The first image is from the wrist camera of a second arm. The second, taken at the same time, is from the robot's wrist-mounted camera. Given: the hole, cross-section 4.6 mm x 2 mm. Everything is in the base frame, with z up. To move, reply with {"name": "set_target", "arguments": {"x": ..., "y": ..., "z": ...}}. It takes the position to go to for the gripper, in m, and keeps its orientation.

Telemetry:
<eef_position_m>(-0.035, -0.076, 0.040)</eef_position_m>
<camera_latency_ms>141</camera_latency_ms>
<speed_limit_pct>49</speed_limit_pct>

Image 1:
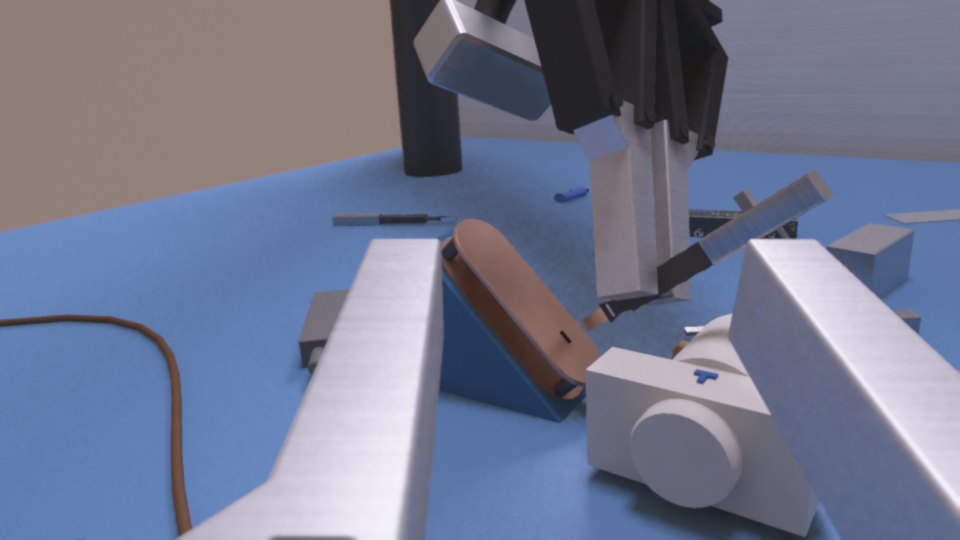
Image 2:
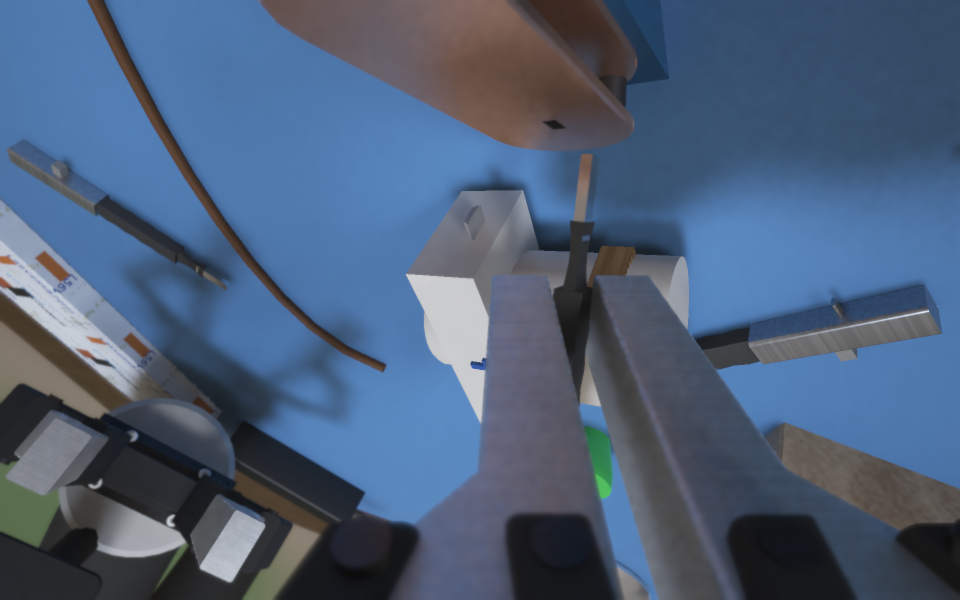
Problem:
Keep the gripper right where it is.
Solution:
{"name": "set_target", "arguments": {"x": -0.035, "y": -0.076, "z": 0.040}}
